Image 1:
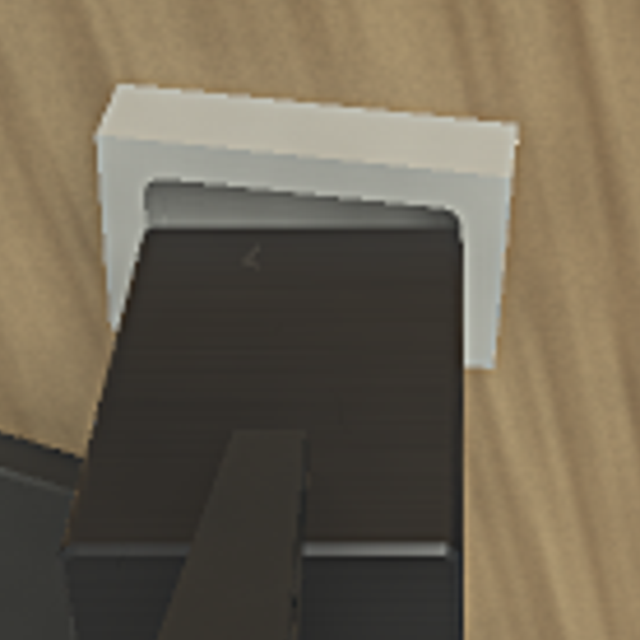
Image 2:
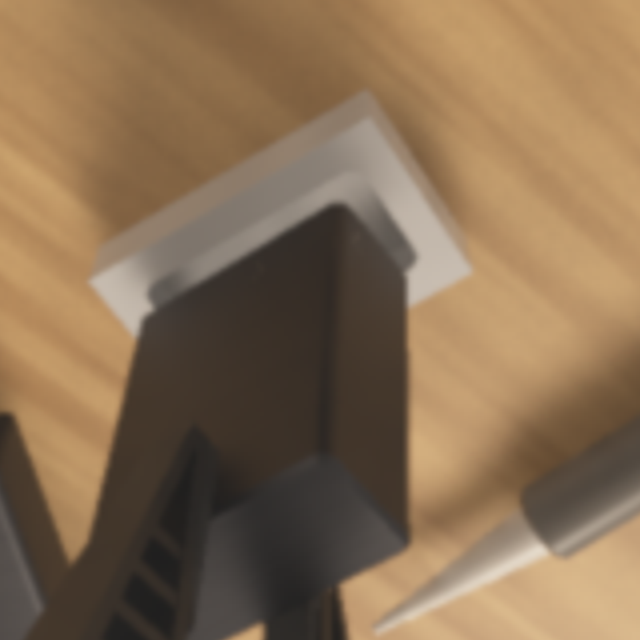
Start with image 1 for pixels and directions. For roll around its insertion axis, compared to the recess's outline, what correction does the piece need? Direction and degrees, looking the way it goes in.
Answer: Clockwise 4°
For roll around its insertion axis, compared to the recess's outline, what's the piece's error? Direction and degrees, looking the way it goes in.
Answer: Counterclockwise 4°
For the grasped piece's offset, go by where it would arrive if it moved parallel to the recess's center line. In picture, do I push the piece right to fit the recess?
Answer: No
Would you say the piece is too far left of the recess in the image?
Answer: No
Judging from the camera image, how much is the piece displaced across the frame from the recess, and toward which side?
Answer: 1.1 mm toward the right
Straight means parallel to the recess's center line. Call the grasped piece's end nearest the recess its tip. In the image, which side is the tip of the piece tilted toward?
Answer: Left
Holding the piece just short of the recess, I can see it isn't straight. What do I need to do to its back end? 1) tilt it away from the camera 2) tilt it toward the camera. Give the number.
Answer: 1
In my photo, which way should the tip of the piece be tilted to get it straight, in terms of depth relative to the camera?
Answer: Toward the camera
